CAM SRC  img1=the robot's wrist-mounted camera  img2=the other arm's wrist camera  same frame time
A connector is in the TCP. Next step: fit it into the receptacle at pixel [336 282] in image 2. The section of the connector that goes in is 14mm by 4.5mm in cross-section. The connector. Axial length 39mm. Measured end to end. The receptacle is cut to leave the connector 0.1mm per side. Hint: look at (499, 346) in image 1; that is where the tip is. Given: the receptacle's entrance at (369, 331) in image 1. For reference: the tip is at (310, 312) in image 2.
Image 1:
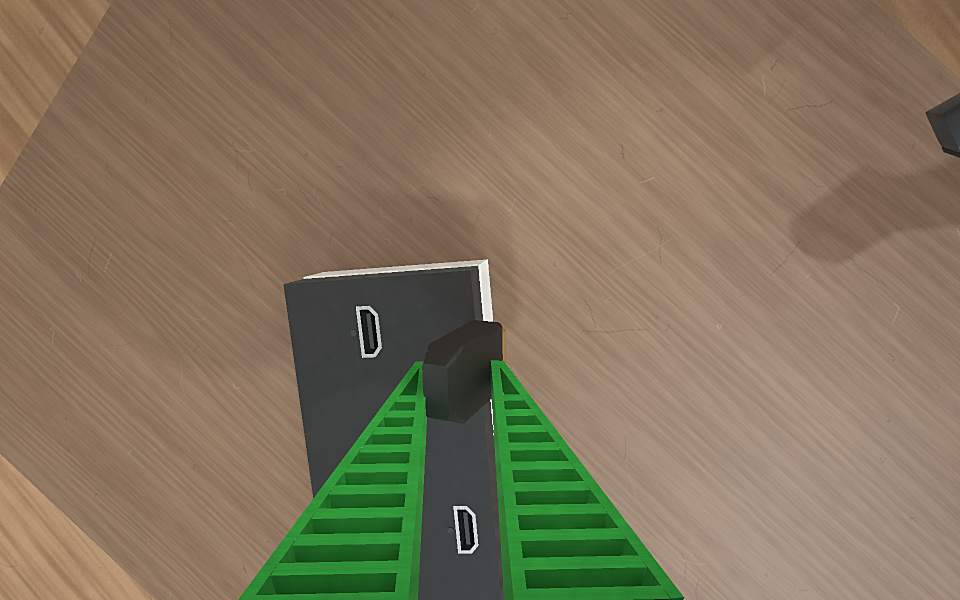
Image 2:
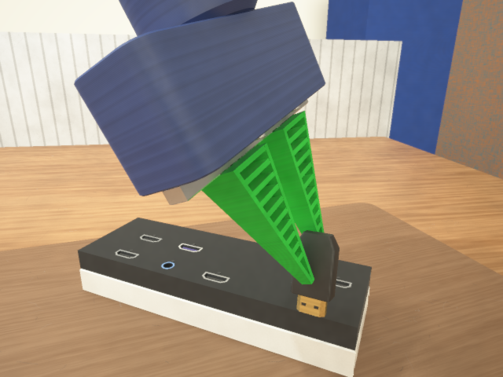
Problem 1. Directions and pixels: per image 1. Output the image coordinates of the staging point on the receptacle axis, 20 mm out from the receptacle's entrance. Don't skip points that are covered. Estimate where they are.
(344, 346)

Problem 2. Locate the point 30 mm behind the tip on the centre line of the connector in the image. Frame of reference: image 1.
(452, 379)

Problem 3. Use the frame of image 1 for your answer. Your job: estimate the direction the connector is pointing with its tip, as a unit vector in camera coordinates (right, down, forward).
[0.41, -0.20, 0.89]

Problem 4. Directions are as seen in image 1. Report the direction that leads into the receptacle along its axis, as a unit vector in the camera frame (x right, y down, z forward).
[0.17, -0.16, 0.97]

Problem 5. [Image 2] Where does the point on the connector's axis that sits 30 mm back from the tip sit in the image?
(316, 251)

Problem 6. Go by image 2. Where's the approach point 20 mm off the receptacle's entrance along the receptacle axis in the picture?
(339, 252)

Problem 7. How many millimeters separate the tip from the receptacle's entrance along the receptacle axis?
7 mm

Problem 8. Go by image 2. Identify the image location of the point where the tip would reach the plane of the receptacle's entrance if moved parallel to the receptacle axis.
(309, 325)

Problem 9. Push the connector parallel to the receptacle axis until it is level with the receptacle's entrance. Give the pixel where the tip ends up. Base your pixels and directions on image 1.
(502, 340)

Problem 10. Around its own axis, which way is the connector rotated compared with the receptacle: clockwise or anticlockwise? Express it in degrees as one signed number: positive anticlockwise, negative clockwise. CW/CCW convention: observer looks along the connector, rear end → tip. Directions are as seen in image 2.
-5

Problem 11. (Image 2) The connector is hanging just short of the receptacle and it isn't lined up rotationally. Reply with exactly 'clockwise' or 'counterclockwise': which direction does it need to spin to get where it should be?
counterclockwise

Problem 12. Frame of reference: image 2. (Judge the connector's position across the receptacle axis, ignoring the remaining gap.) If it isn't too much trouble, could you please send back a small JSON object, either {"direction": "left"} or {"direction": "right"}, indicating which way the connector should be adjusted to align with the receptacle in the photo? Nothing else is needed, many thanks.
{"direction": "right"}

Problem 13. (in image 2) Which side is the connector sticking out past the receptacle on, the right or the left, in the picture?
left

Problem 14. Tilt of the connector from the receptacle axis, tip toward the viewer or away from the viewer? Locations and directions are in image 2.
toward

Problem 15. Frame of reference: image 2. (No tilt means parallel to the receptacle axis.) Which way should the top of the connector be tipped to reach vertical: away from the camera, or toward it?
toward

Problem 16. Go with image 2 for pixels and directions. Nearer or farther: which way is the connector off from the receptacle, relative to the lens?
Nearer

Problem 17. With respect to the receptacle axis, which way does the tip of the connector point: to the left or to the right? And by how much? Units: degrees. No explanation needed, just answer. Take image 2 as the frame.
left, 1°
